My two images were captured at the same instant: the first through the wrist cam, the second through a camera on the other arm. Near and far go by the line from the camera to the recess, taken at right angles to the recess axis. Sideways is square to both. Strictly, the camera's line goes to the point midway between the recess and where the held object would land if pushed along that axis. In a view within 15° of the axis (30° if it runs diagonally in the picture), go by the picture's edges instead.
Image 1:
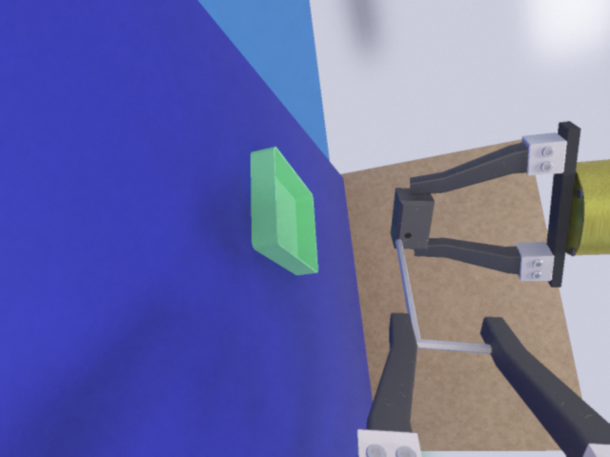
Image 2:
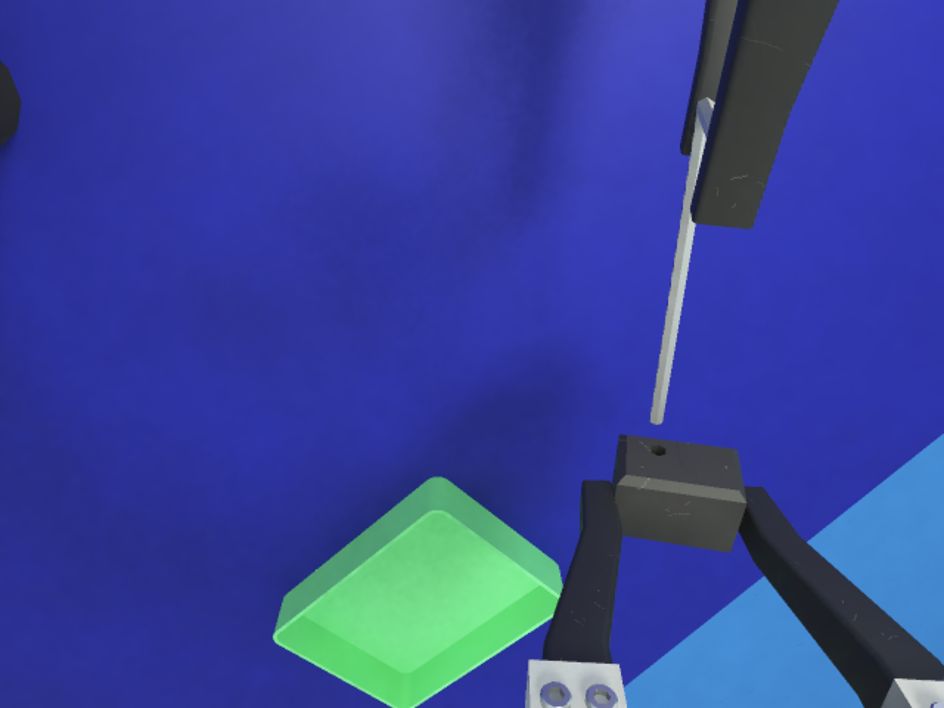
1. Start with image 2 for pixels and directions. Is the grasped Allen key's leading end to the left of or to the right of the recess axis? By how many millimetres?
left, 2 mm
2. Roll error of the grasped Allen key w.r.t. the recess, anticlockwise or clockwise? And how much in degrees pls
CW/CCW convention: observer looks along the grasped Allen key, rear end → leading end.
Can't tell exactly from this view: somewhere between 7° clockwise and 30° anticlockwise. I'd look again from closer, or from another side.
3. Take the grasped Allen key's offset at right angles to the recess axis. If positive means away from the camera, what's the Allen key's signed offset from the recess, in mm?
+6 mm
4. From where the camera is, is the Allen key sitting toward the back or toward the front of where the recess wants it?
back
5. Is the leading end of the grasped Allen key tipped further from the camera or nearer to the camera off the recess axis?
nearer
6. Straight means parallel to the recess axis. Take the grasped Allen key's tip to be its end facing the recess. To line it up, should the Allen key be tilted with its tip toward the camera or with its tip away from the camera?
Tilt it 2° with its tip away from the camera.
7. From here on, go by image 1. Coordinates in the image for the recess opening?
[407, 235]
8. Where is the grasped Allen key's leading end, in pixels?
[398, 241]
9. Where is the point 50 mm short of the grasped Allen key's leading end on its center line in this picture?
[408, 294]
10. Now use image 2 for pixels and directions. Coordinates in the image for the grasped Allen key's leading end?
[655, 421]
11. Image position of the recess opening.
[658, 450]
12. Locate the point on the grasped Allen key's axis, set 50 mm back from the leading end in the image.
[682, 253]
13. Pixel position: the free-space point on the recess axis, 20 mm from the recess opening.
[670, 393]
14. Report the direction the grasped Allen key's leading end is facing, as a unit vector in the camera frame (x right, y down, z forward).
[0.03, 0.85, 0.53]
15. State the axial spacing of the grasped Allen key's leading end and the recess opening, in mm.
5 mm
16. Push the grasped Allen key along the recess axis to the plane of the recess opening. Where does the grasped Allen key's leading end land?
[653, 435]
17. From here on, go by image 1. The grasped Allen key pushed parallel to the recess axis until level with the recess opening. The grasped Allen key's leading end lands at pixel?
[397, 237]
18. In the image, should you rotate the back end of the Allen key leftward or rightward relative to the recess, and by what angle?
Rightward, 3°
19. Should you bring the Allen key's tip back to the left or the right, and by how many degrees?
The left, 3°
